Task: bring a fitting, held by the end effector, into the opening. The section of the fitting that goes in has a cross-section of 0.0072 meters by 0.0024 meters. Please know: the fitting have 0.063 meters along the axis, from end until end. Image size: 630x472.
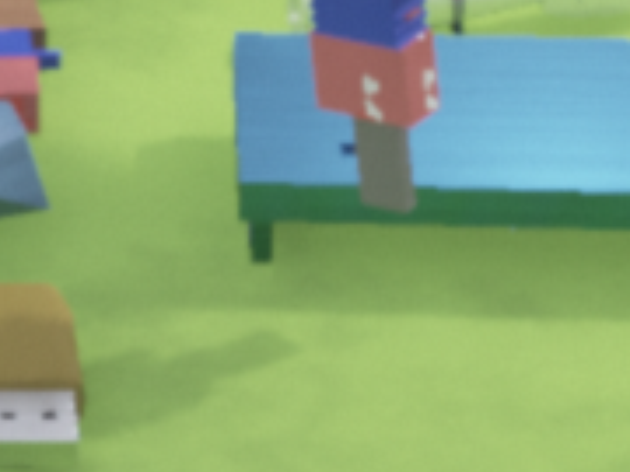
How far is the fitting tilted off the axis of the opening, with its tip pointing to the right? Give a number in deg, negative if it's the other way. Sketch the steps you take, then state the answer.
Tip at (388, 204)
20 mm back along its center line: (374, 72)
If it were straight, that would be at (396, 72)
The difference has a component of 21.9 px to the left
At about 7.7 px/mm, that's 21.9 / 7.7 = 2.8 mm
Its upper end leans asin(2.8 / 20) = 8° that way, so its tip points to the right
=> 8

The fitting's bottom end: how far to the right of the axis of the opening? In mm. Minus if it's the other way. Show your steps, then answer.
Tip at (388, 204), opening at (370, 149)
Gap along the axis ≈ 0.9 mm
Pushed straight in, it lands at (388, 210)
Its miss has a component of 21.1 px to the right
Scale that way ≈ 7.48 px/mm
Offset = 21.1 / 7.48 = 2.8 mm
=> 2.8

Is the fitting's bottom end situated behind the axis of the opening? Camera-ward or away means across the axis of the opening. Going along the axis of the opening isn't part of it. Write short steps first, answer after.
Tip at (388, 204), opening at (370, 149)
Gap along the axis ≈ 0.9 mm
Pushed straight in, it lands at (388, 210)
Its miss has a component of 59.6 px toward the viewer
Scale that way ≈ 3.42 px/mm
Offset = 59.6 / 3.42 = 17.4 mm
=> no

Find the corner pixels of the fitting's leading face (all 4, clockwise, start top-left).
(361, 203), (371, 195), (416, 205), (406, 213)

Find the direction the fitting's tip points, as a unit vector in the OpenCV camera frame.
[0.19, 0.88, 0.44]

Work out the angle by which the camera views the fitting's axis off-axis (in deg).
62

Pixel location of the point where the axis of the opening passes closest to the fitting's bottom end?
(371, 143)
